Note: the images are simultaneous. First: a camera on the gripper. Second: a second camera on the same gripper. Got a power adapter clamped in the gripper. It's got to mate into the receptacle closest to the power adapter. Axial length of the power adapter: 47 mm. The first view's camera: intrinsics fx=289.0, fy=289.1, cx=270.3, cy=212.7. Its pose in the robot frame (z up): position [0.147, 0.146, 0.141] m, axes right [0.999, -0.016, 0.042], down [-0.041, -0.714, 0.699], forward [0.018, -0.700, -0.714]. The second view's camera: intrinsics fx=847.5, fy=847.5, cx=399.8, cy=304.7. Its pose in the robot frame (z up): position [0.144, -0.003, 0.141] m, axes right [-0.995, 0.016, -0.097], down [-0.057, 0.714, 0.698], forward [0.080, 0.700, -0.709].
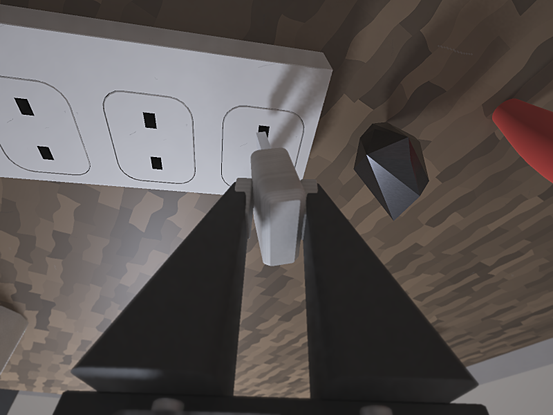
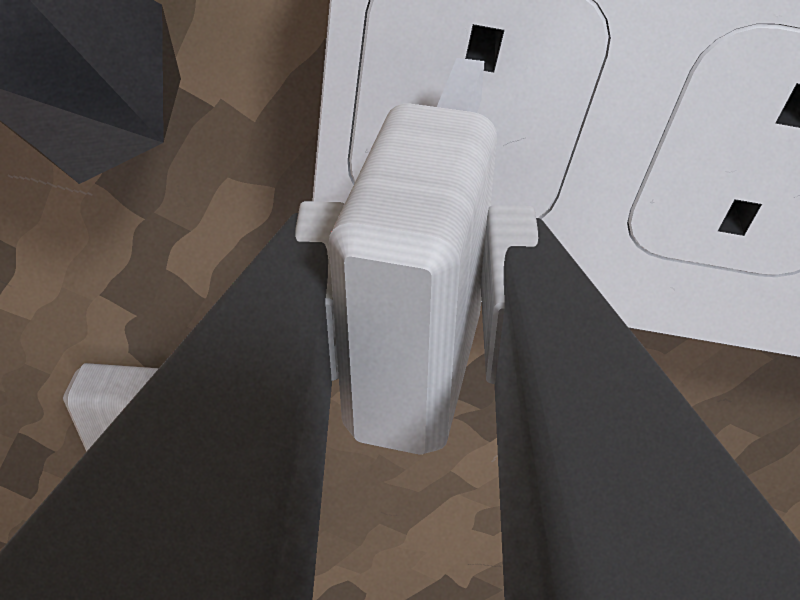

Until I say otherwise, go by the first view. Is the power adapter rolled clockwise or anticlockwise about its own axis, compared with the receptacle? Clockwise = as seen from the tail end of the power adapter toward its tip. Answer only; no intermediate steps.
anticlockwise
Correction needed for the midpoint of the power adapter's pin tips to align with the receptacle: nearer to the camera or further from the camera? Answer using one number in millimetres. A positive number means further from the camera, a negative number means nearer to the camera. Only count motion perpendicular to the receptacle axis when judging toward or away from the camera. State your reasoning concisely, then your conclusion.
The first view: tip at (261,159), receptacle at (260,153)
The second view: tip at (465,141), receptacle at (469,111)
Let g be the gap along the axis, d the offset away from the first view's camera, and s the offset to the right in the first view
s ≈ 0.2 mm
In the first view it looks 2.7 mm out along the axis: 0.54 g + 0.84 d = 2.7
In the second view it looks 4.5 mm out along the axis: 0.52 g - 0.85 d + 0.01 s = 4.5
Solving: g = 6.8 mm, d = -1.1 mm
=> +1.1
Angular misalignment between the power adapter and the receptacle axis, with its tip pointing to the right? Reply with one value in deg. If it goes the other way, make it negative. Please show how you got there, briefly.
Tip at (261,159)
30 mm back along its center line: (273,203)
If it were straight, that would be at (262,204)
The difference has a component of 11.4 px to the right
At about 2.61 px/mm, that's 11.4 / 2.61 = 4.4 mm
Its tail end leans asin(4.4 / 30) = 8° that way, so its tip points to the left
=> -8
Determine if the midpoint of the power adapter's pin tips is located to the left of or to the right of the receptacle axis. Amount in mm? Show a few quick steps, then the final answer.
Tip at (261,159), receptacle at (260,153)
Gap along the axis ≈ 6.8 mm
Pushed straight in, it lands at (260,151)
Its miss has a component of 0.5 px to the right
Scale that way ≈ 2.1 px/mm
Offset = 0.5 / 2.1 = 0.2 mm
=> 0.2 mm right
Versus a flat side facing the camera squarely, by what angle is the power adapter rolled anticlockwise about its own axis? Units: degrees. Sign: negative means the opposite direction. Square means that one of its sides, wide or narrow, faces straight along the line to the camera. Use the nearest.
-13
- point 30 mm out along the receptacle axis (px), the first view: (261,195)
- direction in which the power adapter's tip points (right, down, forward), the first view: [-0.19, -0.69, 0.70]
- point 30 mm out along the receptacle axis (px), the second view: (460,231)
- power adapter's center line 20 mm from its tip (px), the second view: (438,221)
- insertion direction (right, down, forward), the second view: [0.10, -0.70, 0.71]
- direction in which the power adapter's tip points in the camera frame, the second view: [0.24, -0.68, 0.69]
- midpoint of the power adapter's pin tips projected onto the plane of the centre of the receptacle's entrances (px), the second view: (467,118)
